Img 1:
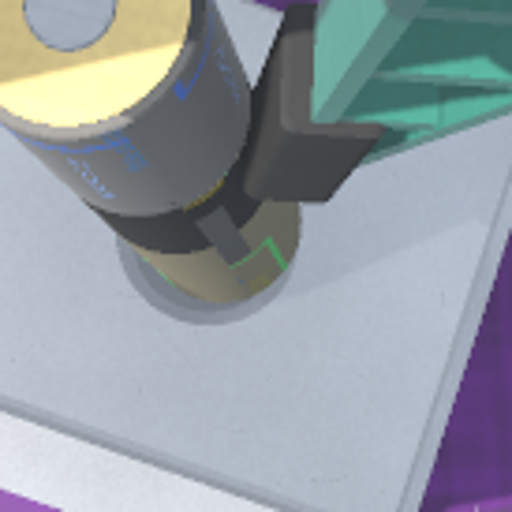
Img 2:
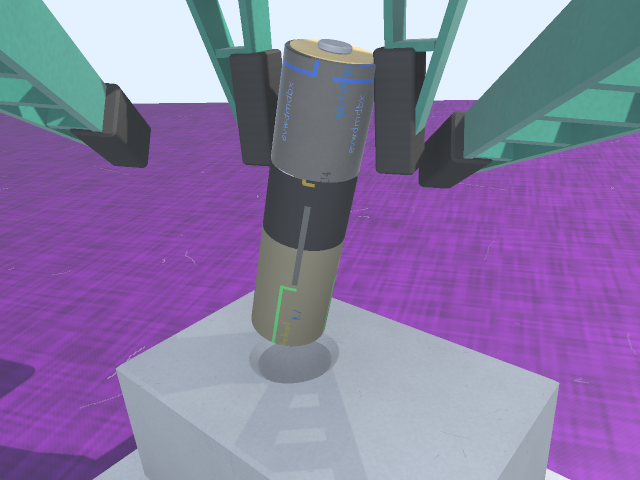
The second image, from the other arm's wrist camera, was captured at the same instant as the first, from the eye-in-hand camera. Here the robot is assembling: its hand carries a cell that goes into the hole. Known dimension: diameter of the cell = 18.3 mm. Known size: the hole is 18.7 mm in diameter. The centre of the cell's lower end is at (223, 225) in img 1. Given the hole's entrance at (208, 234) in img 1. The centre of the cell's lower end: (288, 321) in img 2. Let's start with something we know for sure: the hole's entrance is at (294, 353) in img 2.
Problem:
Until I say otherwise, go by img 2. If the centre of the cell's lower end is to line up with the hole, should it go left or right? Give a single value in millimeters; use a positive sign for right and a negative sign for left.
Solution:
0.6
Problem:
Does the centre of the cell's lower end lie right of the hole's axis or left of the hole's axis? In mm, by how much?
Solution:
Left, 0.6 mm
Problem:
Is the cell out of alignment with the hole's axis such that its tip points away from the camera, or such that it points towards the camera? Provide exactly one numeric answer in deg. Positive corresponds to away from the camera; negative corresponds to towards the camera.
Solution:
9
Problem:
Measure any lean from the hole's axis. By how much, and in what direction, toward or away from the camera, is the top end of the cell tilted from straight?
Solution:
9° toward the camera
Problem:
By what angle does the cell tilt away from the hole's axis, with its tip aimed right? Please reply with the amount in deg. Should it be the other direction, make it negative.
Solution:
-12
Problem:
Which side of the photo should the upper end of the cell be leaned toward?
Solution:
The left.
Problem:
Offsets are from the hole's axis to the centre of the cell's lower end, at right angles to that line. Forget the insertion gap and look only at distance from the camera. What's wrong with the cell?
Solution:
Too far from the camera.
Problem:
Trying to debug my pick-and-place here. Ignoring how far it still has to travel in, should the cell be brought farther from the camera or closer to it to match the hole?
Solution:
Closer
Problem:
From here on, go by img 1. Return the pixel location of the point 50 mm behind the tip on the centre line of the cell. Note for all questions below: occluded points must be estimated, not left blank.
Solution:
(123, 81)
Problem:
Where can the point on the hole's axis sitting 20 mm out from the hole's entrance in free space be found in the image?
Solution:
(224, 199)
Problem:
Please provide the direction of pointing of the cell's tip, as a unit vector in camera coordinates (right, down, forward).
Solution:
[0.18, 0.14, 0.97]
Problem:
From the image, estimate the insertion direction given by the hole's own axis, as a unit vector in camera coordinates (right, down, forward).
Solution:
[-0.08, 0.10, 0.99]
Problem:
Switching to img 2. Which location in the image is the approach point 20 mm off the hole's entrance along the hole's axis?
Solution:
(287, 284)
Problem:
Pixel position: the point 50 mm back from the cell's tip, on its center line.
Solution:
(321, 128)
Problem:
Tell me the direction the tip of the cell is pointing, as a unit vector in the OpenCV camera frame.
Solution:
[-0.16, 0.84, 0.51]
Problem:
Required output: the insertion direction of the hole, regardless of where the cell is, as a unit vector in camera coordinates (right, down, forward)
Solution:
[0.06, 0.91, 0.40]
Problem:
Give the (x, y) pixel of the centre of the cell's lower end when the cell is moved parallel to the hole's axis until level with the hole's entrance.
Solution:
(291, 351)
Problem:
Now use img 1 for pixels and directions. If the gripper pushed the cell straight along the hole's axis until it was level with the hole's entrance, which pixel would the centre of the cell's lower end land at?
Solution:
(216, 239)
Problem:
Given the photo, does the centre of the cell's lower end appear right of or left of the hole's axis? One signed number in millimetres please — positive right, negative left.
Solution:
1.0
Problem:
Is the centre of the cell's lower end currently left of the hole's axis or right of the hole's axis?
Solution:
Right
